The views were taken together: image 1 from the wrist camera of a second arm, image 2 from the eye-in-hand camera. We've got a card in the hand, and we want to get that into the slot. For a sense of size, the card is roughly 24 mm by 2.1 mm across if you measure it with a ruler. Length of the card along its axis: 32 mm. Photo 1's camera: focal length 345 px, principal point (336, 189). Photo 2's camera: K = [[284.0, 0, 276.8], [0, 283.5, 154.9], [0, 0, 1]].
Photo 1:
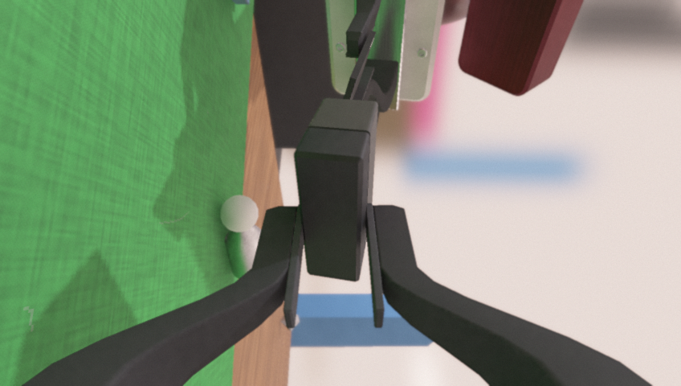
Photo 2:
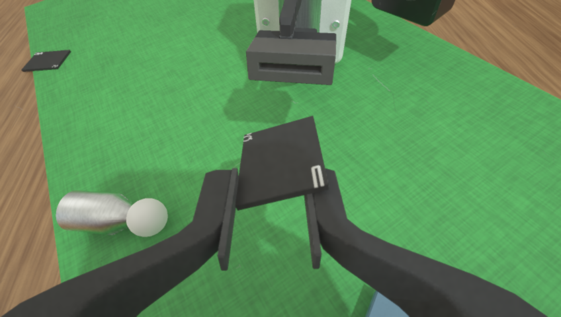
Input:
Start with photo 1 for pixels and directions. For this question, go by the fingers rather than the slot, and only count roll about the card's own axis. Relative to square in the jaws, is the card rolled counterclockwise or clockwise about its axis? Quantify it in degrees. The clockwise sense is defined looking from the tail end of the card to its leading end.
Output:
17° counterclockwise
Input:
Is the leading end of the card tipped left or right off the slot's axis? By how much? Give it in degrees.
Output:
0°
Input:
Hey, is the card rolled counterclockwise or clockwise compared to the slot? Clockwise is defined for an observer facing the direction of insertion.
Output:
Counterclockwise
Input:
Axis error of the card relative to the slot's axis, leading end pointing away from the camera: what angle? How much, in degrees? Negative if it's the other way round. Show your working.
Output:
Leading end at (343, 109)
30 mm back along its center line: (362, 62)
If it were straight, that would be at (357, 76)
The difference has a component of 14.6 px toward the camera
At about 2.57 px/mm, that's 14.6 / 2.57 = 5.7 mm
Its tail end leans asin(5.7 / 30) = 11° that way, so its leading end points away from the camera
Final answer: +11
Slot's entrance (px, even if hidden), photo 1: (350, 162)
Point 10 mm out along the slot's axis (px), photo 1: (356, 142)
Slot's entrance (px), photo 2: (289, 68)
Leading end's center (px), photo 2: (278, 127)
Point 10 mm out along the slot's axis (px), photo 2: (285, 80)
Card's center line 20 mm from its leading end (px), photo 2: (280, 166)
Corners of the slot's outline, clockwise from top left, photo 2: (258, 63), (321, 66), (320, 73), (259, 69)
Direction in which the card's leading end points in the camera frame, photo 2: [-0.01, -0.62, 0.78]
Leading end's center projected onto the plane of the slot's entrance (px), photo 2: (290, 85)
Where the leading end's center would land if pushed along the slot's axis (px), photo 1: (322, 158)
